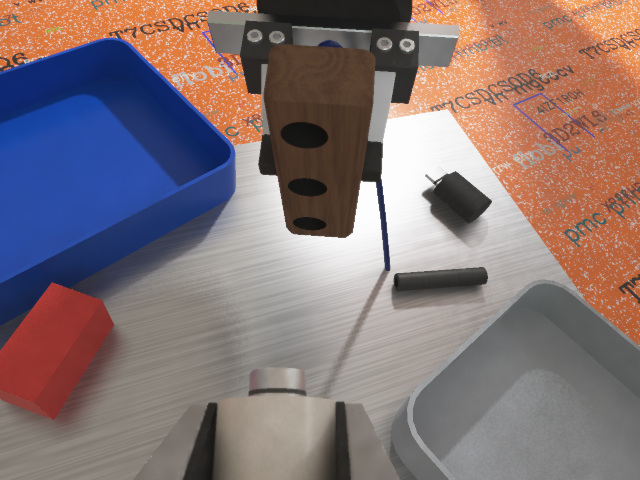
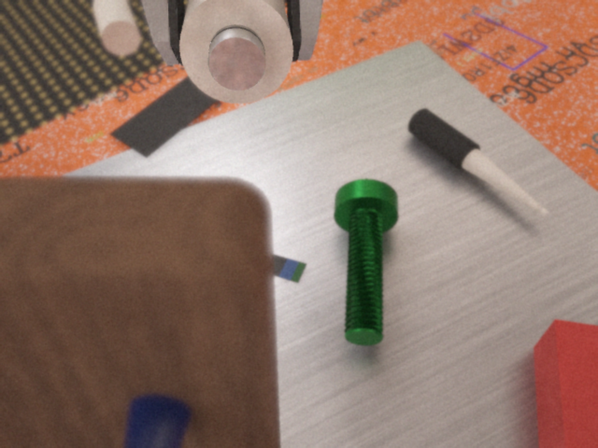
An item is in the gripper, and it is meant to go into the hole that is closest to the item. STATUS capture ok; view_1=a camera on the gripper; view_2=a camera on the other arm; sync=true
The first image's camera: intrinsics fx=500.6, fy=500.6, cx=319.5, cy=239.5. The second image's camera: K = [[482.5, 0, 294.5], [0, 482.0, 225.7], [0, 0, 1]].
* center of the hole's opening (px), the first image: [304, 135]
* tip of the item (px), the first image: [278, 372]
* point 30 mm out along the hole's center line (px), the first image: [293, 234]
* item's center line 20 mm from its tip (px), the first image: [275, 467]
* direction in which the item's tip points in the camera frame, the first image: [-0.01, -0.91, 0.41]
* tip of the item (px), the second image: [237, 65]
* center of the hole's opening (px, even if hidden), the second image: [189, 289]
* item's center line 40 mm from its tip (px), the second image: [237, 5]
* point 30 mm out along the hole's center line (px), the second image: [219, 160]
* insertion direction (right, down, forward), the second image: [0.00, 0.63, -0.78]
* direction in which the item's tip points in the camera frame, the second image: [0.09, 0.67, -0.74]
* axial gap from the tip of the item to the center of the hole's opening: 66 mm
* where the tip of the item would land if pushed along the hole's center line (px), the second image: [184, 269]
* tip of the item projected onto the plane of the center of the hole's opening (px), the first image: [304, 129]
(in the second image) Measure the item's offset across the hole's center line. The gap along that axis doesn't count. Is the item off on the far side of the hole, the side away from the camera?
No
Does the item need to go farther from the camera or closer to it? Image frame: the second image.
Farther from the camera, by 3 mm.
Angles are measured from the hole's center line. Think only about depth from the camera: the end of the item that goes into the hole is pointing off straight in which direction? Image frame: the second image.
Away from the camera
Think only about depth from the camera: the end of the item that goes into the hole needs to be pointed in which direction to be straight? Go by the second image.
Toward the camera
